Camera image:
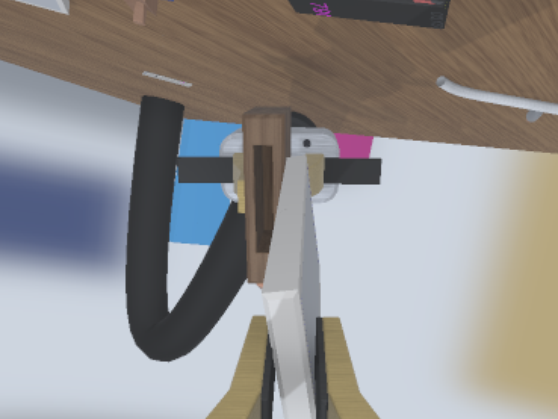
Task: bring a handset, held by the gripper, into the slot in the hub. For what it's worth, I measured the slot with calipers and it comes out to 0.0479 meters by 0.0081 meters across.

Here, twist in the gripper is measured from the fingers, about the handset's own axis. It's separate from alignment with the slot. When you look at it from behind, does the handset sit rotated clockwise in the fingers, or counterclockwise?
counterclockwise

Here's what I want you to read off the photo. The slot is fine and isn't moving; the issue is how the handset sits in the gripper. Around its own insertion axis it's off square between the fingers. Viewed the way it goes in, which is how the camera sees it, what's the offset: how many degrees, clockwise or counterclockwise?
8 degrees counterclockwise

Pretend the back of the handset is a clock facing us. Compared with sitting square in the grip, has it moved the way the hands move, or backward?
It has moved backward, 8°.

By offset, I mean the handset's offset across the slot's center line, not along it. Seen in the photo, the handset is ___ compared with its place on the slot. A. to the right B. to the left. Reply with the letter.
A

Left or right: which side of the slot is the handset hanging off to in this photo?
right

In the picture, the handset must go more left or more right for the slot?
More left

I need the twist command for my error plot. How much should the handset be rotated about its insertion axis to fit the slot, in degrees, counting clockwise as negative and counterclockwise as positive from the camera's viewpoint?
-7°

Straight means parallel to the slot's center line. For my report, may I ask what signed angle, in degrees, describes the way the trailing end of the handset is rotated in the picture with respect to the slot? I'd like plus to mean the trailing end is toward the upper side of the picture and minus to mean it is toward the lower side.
-6°

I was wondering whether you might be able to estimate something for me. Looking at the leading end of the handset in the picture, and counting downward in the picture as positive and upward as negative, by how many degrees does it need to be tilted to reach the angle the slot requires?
+6°
